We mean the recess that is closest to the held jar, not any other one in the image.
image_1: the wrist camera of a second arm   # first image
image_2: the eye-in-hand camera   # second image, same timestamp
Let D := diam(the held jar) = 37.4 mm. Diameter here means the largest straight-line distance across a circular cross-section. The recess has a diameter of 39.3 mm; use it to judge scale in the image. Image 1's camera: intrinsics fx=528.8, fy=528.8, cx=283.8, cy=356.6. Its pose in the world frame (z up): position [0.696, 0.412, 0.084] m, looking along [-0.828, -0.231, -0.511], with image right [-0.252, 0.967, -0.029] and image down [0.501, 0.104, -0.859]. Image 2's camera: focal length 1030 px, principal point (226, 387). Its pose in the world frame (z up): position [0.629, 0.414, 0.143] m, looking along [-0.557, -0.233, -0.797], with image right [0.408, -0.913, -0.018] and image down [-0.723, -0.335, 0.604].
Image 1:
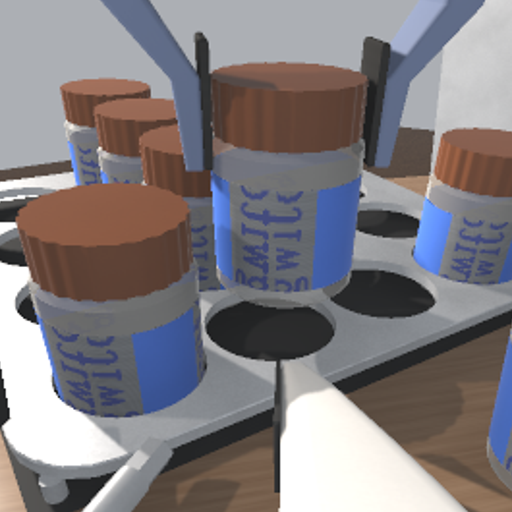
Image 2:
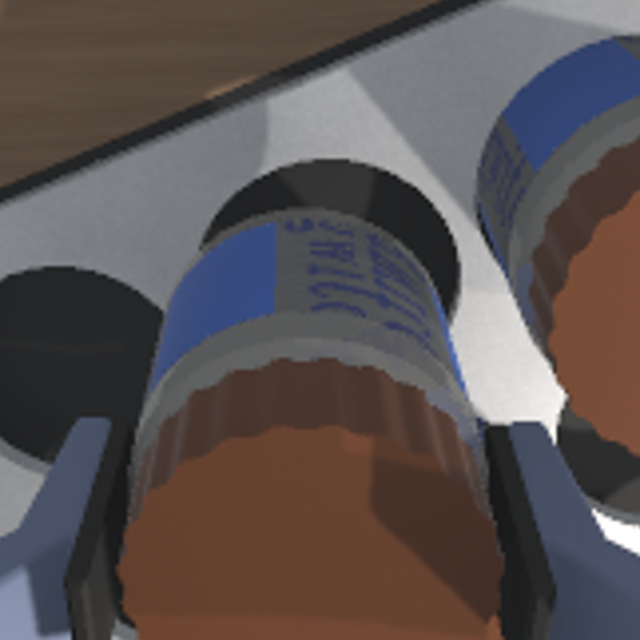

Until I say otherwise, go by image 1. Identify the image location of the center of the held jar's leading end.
(283, 276)
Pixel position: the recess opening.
(270, 321)
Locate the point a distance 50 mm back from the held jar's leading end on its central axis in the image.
(288, 80)
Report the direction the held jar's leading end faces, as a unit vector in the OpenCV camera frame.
[-0.02, 0.80, 0.61]
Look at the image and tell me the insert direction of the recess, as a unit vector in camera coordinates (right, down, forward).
[-0.04, 0.80, 0.60]
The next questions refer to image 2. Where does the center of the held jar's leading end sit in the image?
(302, 334)
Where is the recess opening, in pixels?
(326, 288)
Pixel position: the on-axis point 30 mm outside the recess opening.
(329, 392)
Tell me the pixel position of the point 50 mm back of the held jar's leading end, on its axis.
(308, 580)
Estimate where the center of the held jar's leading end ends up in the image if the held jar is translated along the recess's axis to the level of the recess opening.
(302, 288)
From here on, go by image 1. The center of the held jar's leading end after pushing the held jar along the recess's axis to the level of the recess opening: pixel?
(281, 320)
